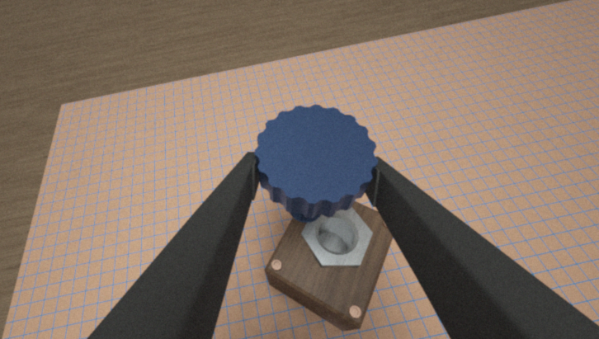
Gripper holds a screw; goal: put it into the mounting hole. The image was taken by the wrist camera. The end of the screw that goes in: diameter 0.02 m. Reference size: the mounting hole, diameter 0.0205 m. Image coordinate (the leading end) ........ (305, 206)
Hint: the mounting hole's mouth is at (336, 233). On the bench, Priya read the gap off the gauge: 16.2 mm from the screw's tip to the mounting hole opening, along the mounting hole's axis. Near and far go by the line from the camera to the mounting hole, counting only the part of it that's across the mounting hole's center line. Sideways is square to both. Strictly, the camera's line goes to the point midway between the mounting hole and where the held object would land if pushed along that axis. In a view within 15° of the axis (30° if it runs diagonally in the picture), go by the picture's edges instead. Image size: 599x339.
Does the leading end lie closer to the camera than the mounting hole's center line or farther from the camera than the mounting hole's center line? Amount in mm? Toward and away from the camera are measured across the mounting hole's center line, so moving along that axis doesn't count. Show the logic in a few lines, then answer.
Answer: Leading end at (305, 206), mounting hole at (336, 233)
Gap along the axis ≈ 16.2 mm
Pushed straight in, it lands at (303, 217)
Its miss has a component of 5.2 px farther from the camera
Scale that way ≈ 1.61 px/mm
Offset = 5.2 / 1.61 = 3.2 mm
Final answer: Farther, 3.2 mm
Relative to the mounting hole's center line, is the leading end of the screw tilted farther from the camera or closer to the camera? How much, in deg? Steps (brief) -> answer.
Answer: If it were straight, the screw would be seen about 23° from end-on
It's seen about 25° from end-on
Its upper end leans 25 - 23 = 2° farther from the camera, so its leading end points closer to the camera
Final answer: Closer, 2 degrees
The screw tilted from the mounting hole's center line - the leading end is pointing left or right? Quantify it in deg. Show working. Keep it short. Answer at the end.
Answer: Leading end at (305, 206)
50 mm back along its center line: (313, 157)
If it were straight, that would be at (311, 160)
The difference has a component of 1.1 px right
At about 2.45 px/mm, that's 1.1 / 2.45 = 0.4 mm
Its upper end leans asin(0.4 / 50) = 0° that way
Final answer: 0 degrees
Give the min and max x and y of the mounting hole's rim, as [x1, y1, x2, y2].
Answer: [318, 216, 355, 251]
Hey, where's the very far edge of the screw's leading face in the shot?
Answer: (309, 193)
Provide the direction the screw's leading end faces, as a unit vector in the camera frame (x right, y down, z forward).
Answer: [0.08, 0.57, 0.82]
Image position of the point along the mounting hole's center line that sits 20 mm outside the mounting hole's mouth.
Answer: (342, 221)
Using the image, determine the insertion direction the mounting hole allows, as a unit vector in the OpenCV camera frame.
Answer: [0.10, 0.54, 0.84]
